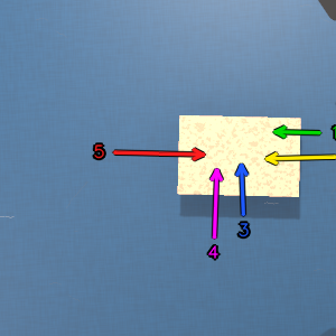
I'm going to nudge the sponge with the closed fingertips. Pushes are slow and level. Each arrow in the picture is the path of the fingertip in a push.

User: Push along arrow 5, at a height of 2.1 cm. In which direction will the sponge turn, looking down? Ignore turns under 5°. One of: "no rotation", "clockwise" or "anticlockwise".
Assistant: no rotation
